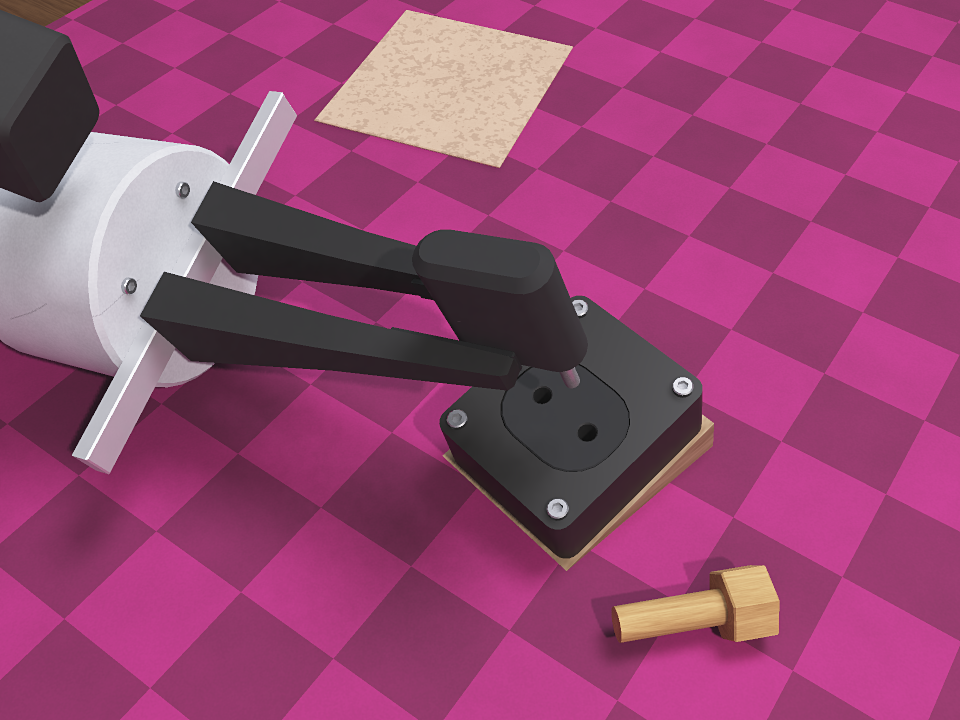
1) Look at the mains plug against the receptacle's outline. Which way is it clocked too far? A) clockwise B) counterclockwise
B

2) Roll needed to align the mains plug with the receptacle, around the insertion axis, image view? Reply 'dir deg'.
cw 25

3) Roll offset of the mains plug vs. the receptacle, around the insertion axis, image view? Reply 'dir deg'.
ccw 25

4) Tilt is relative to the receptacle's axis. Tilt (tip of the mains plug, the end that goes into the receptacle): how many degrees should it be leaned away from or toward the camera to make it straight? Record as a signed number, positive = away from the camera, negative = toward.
-2°

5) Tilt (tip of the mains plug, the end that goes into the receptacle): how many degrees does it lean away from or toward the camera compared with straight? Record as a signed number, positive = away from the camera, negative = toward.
2°

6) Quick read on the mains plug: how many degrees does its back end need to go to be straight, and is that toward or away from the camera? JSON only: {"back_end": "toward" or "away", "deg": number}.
{"back_end": "away", "deg": 2}

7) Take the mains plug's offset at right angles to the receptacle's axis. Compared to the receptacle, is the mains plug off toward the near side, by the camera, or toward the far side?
Toward the far side, 1 mm.

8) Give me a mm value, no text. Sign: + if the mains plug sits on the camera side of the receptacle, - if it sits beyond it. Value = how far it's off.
-1

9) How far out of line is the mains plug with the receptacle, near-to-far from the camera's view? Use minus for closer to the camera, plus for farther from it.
+1 mm

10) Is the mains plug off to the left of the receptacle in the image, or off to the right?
It's off to the left.

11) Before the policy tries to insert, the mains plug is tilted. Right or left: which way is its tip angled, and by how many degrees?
Right, 7 degrees

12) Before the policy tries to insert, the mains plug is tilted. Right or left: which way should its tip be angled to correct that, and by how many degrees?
Left, 7 degrees

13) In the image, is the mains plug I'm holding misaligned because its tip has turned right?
Yes
